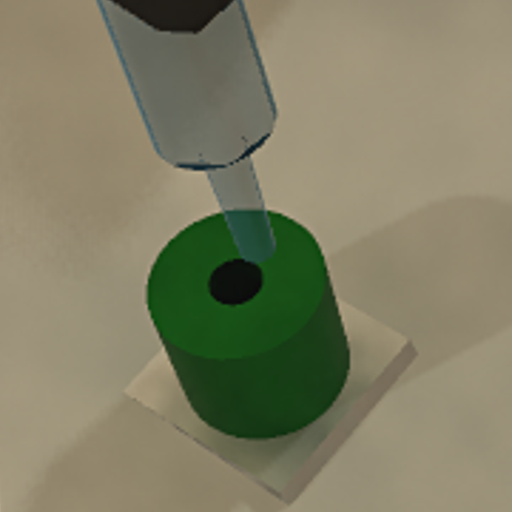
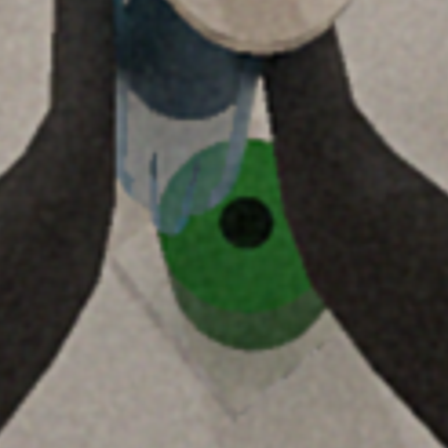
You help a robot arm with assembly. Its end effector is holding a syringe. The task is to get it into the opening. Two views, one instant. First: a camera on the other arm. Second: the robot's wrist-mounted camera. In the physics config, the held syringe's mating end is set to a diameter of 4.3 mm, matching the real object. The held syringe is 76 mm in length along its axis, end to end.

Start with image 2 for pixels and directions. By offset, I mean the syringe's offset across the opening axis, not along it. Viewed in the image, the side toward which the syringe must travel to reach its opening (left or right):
Right

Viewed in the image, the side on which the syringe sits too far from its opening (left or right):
Left

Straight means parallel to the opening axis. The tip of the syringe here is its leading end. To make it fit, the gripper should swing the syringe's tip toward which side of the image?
Right

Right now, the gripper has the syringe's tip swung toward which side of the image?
Left

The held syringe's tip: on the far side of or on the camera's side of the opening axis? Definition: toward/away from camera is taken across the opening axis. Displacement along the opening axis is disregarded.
Camera's side

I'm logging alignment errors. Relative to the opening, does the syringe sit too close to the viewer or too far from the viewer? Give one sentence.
It sits too close to the viewer.

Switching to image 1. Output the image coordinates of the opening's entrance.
[235, 281]

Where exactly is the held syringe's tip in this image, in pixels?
[258, 249]

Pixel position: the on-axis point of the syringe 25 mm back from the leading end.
[187, 49]

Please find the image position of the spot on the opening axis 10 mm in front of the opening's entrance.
[215, 223]

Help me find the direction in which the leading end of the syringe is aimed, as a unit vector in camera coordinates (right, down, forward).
[0.16, 0.61, 0.77]

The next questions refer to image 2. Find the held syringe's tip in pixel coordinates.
[169, 217]

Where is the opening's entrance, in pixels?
[246, 222]

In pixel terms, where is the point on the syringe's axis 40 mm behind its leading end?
[190, 37]

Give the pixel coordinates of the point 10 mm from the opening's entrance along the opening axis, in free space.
[242, 190]

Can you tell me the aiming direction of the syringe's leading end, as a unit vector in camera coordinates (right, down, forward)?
[0.00, 0.50, 0.86]

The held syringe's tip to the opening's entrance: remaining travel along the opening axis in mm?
13.3 mm

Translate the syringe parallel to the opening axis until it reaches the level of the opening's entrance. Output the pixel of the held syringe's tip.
[179, 257]

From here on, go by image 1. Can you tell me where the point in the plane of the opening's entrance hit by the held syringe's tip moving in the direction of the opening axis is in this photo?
[283, 326]

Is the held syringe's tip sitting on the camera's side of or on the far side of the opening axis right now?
Camera's side

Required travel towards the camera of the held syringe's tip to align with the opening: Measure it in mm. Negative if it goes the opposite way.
-7.2
